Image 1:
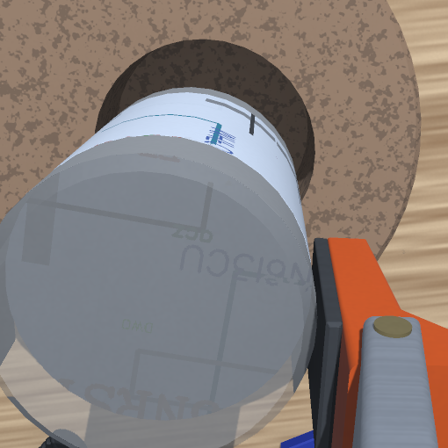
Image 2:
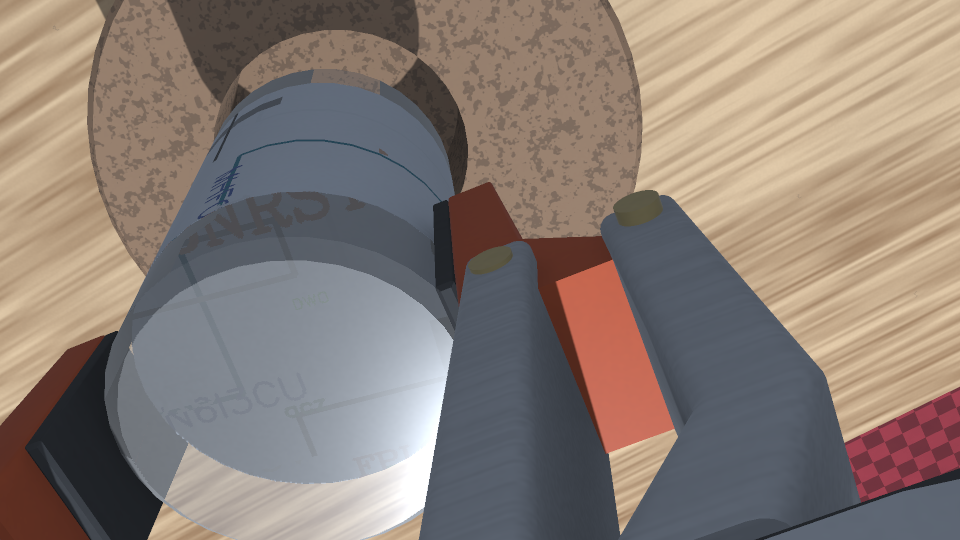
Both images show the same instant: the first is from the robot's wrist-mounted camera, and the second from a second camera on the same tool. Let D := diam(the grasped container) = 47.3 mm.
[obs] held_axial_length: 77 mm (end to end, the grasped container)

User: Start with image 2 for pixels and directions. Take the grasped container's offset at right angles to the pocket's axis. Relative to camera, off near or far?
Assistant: Near

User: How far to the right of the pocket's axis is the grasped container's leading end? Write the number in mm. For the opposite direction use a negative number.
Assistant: -1.4
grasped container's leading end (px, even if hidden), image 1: (194,190)
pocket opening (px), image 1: (205,151)
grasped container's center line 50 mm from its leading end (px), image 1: (169,260)
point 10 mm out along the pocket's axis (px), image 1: (203,159)
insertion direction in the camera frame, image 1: [-0.07, -0.29, 0.95]
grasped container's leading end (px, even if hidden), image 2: (332,184)
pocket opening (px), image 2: (342,156)
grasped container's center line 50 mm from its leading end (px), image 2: (315,307)
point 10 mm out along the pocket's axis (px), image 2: (340,172)
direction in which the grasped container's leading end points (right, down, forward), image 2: [-0.09, -0.46, 0.89]
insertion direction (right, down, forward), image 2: [-0.09, -0.46, 0.88]
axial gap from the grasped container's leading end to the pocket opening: 26.0 mm
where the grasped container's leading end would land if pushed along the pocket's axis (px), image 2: (338,140)
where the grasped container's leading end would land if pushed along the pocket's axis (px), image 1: (202,166)

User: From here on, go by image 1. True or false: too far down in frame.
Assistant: True

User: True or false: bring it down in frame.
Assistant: False
